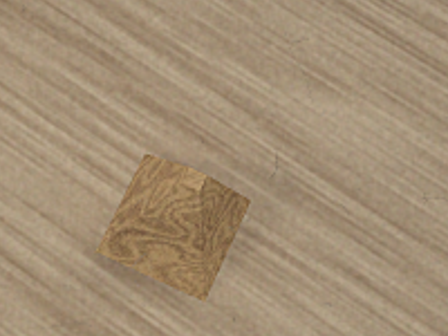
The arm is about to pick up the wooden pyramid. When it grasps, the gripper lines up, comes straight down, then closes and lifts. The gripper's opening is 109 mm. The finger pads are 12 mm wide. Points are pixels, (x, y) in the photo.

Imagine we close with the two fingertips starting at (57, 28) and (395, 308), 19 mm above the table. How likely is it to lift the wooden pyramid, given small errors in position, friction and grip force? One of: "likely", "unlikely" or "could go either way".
unlikely
